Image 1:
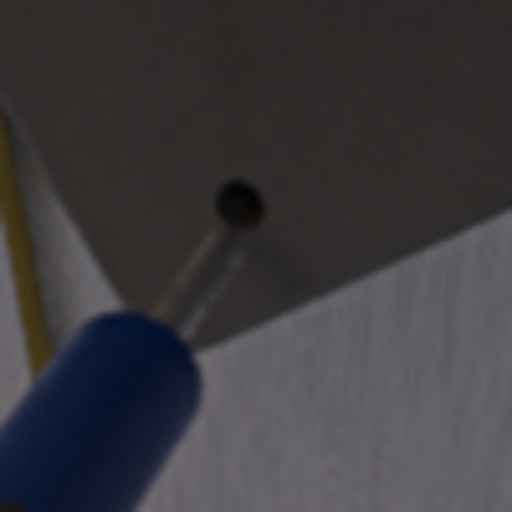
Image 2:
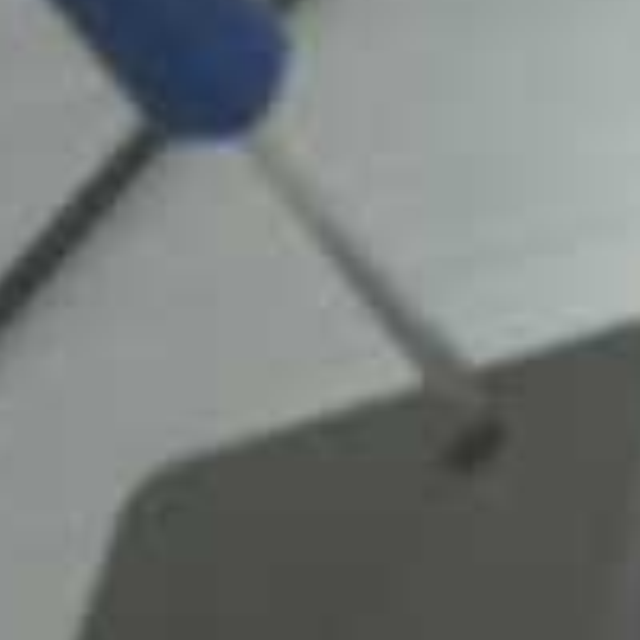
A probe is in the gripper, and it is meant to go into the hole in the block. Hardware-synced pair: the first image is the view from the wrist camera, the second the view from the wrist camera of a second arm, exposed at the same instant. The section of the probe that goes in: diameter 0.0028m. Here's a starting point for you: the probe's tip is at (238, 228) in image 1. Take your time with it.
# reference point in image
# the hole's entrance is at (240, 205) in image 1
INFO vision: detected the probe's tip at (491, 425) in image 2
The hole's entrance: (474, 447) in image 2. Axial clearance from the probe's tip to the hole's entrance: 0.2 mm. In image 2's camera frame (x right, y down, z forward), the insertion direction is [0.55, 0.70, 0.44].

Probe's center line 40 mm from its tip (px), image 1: (67, 470)
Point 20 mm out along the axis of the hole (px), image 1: (141, 309)
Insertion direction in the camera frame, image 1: [0.32, -0.50, 0.81]
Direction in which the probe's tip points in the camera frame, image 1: [0.24, -0.51, 0.83]
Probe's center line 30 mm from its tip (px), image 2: (192, 46)
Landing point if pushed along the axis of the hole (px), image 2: (492, 427)
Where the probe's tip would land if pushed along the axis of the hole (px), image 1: (239, 227)
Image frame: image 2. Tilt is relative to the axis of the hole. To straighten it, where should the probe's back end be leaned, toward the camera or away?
It should be leaned toward the camera.
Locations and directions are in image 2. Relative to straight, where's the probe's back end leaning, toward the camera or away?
It's leaning away from the camera.
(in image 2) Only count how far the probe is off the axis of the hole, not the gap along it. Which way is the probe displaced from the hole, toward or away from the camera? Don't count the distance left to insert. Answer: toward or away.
away
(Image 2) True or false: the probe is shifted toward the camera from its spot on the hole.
False
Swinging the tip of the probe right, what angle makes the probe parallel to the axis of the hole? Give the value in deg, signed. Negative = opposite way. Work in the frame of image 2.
-2
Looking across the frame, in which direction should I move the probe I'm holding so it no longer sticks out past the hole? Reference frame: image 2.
To the left.
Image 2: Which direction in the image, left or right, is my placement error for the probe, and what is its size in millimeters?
Right, 2 mm
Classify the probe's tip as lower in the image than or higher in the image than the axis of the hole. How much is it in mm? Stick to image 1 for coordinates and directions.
Lower, 2 mm
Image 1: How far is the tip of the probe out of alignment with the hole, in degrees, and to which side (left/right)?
4 degrees, left
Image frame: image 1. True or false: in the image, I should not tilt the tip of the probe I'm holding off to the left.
True
